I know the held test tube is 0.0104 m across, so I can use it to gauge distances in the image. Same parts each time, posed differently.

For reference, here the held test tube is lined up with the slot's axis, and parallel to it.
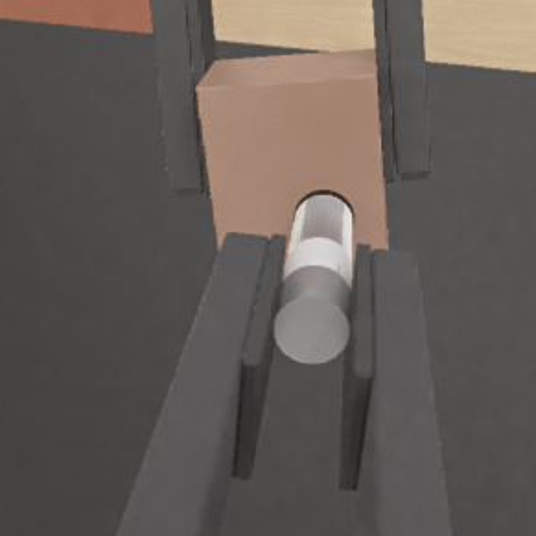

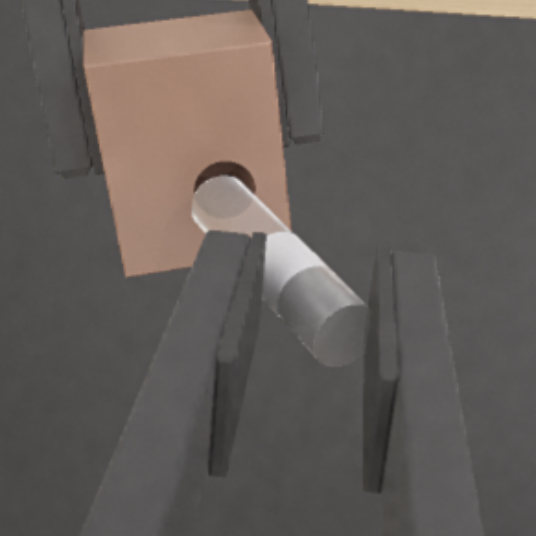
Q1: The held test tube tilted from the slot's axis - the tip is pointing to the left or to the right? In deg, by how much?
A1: 16° left

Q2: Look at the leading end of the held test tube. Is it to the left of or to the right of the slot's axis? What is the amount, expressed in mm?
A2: 1.8 mm left
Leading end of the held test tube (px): (217, 201)
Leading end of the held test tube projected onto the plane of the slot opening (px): (214, 191)

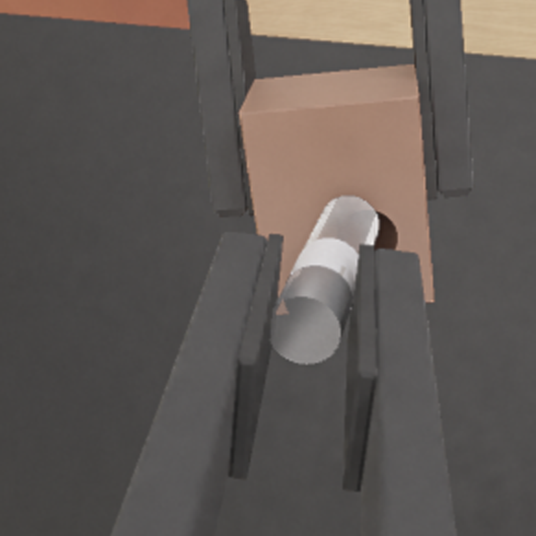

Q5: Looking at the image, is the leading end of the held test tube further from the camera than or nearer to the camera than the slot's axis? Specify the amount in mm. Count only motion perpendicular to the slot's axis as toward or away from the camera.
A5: 3.4 mm nearer

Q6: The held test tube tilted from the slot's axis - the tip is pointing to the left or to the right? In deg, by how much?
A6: 7° right

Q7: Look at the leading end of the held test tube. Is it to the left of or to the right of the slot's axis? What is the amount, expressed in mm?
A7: 3.2 mm left
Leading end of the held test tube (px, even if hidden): (350, 221)
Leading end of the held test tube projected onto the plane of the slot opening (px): (350, 219)

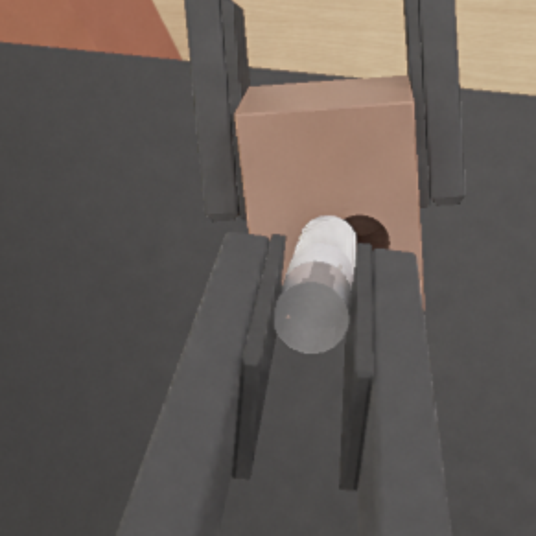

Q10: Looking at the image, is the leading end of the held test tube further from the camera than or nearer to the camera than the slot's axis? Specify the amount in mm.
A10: 0.1 mm nearer

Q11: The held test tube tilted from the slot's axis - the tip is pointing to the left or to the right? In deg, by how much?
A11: 1° right

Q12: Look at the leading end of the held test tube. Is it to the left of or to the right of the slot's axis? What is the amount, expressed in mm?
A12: 5.7 mm left
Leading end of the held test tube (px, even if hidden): (328, 242)
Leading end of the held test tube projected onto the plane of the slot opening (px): (328, 241)

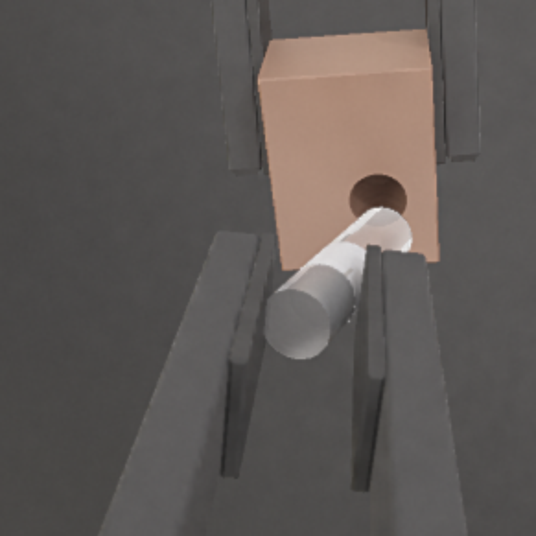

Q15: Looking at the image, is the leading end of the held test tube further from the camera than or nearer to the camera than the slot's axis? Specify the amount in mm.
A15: 0.6 mm further

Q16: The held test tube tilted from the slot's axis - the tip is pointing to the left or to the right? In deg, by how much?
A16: 16° right

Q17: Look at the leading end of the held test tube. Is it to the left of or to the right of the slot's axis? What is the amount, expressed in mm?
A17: 1.3 mm right
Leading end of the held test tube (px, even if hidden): (384, 234)
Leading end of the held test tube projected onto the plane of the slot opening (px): (384, 203)

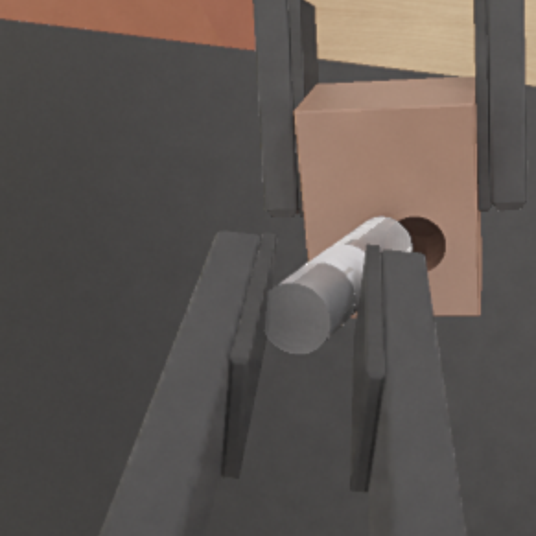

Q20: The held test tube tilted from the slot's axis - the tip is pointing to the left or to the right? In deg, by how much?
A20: 11° right

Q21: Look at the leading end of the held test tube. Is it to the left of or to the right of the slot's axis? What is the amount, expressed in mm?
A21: 5.4 mm left
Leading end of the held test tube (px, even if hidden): (384, 244)
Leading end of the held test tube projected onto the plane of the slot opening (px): (385, 241)

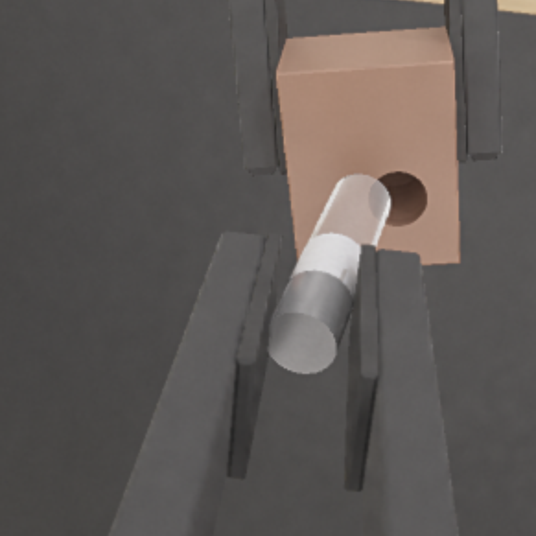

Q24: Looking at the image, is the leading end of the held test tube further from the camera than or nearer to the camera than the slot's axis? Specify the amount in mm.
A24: 3.6 mm nearer

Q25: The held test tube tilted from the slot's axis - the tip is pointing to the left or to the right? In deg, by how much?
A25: 11° right

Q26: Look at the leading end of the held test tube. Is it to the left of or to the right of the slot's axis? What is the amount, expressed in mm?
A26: 6.4 mm left
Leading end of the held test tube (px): (362, 198)
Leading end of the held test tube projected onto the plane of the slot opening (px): (362, 181)

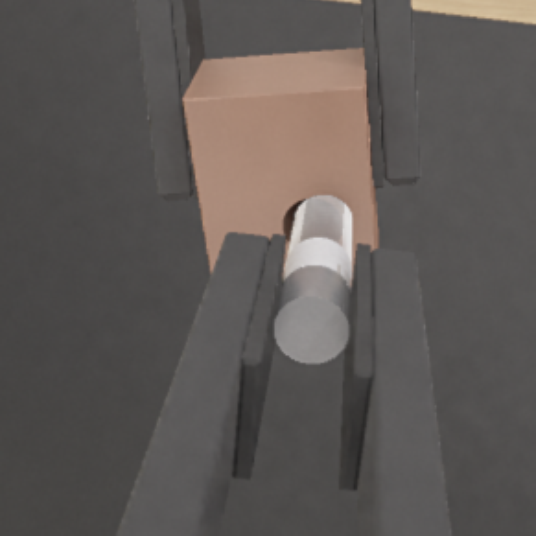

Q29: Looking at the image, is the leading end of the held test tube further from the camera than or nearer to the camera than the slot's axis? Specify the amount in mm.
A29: 1.6 mm nearer

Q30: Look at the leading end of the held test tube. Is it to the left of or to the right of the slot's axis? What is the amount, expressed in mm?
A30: 1.8 mm right
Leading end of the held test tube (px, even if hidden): (323, 220)
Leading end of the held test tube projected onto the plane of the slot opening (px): (323, 219)
